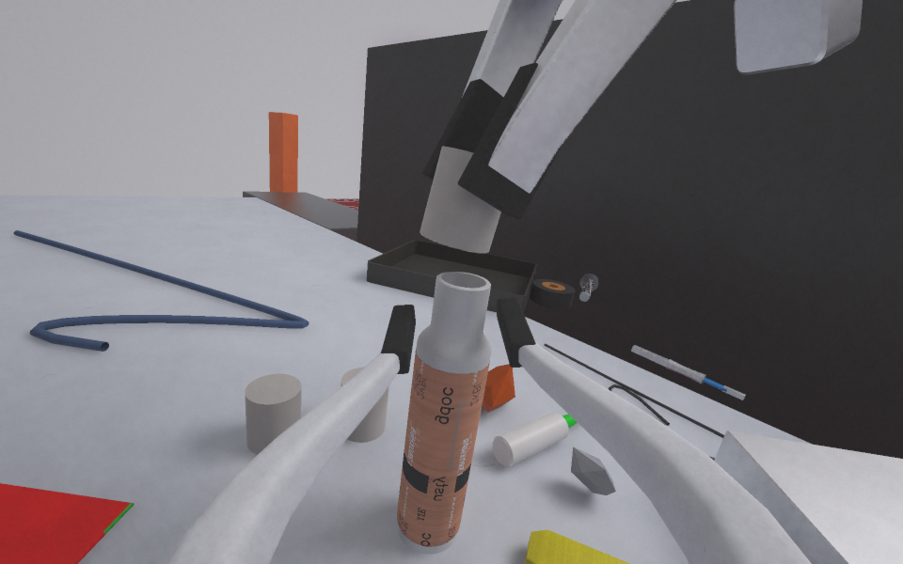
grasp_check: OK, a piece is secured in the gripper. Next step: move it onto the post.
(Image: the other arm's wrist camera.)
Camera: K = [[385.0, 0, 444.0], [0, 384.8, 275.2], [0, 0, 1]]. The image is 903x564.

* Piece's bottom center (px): (454, 242)
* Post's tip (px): (463, 279)
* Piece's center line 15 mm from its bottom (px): (466, 200)
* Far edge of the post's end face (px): (464, 272)
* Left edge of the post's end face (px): (436, 276)
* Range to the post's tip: 13.1 cm
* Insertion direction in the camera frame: [-0.12, 0.94, 0.30]
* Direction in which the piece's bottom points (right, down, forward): [-0.27, 0.93, 0.24]
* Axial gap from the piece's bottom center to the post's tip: 10.4 mm
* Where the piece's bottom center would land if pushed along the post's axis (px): (450, 269)
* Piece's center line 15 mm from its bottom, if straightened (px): (460, 199)
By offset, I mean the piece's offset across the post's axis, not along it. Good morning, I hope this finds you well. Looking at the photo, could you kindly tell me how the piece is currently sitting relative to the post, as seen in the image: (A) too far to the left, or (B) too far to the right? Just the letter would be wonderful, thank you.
A
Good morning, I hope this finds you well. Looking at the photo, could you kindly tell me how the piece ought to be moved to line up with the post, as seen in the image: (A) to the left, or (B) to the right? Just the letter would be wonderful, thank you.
B
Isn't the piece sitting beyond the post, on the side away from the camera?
Yes
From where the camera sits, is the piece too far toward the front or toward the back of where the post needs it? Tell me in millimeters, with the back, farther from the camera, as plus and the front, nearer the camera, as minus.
+9.6 mm
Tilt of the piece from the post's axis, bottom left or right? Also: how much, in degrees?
Left, 8°
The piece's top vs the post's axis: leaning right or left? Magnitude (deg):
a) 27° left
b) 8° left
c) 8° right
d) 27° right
c
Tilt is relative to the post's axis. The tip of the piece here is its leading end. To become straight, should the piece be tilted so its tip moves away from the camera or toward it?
It should be tilted so its tip moves away from the camera.
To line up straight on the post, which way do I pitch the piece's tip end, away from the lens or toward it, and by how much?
Away from the lens, 4°
